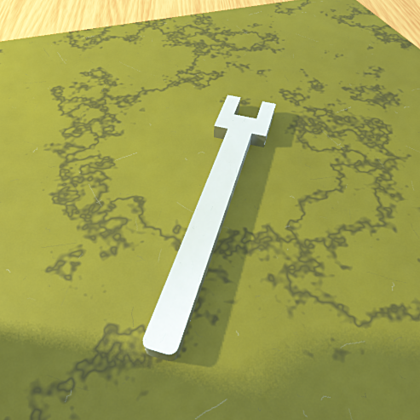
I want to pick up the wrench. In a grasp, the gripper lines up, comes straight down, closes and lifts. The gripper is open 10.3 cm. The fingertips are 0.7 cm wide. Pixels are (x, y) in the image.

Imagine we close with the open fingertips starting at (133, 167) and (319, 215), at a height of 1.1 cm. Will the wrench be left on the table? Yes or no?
Yes
